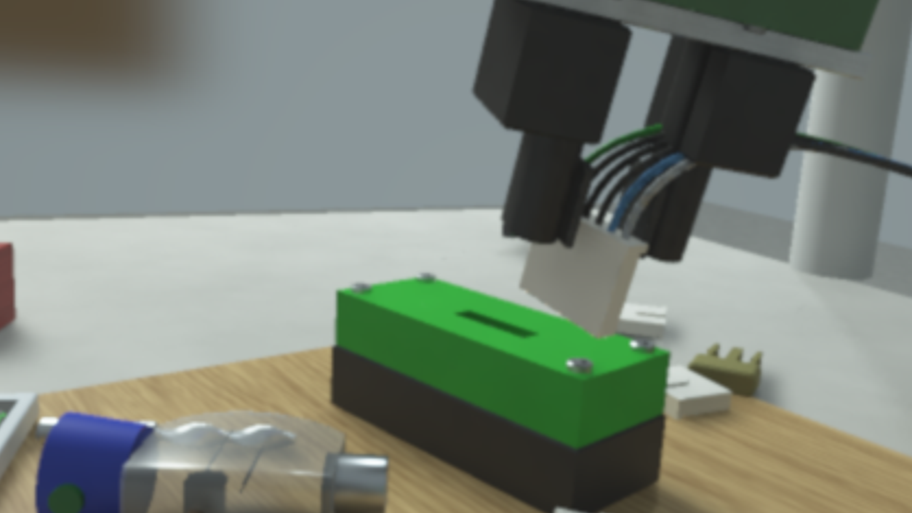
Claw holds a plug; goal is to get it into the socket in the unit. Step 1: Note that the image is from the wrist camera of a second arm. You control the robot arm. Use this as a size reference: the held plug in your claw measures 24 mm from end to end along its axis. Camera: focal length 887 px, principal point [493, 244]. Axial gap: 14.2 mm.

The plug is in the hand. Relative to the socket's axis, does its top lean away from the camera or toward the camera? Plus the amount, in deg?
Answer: 8° toward
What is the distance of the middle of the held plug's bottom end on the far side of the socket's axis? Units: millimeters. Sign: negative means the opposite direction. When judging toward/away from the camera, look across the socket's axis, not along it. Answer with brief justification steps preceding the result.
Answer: Leading end at [564, 310], socket at [495, 323]
Gap along the axis ≈ 14.2 mm
Pushed straight in, it lands at [560, 365]
Its miss has a component of 36.3 px toward the camera
Scale that way ≈ 1.12 px/mm
Offset = 36.3 / 1.12 = 32.4 mm
Answer: -32.4
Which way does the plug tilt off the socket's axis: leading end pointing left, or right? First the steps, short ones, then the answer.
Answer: Leading end at [564, 310]
20 mm back along its center line: [587, 236]
If it were straight, that would be at [571, 230]
The difference has a component of 15.1 px right
At about 4.17 px/mm, that's 15.1 / 4.17 = 3.6 mm
Its top leans asin(3.6 / 20) = 10° that way, so its leading end points left
Answer: Left
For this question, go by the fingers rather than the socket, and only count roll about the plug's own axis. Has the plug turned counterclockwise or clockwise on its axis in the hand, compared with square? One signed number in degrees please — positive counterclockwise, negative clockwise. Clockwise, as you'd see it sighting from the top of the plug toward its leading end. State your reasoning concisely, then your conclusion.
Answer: Across its leading end, its midline runs from [526, 286] to [606, 337]
Square in the fingers, that would run from [548, 286] to [583, 337]
So it's rolled about 28° counterclockwise
Answer: 28
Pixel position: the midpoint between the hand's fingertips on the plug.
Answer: [592, 239]
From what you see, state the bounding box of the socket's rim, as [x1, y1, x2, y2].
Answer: [452, 310, 541, 338]
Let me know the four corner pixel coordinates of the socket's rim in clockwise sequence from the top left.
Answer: [452, 313], [469, 310], [541, 334], [524, 338]
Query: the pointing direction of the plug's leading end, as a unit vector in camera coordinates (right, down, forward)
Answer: [-0.24, 0.91, 0.33]
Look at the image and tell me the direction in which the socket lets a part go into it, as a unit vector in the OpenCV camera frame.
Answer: [-0.07, 0.98, 0.19]
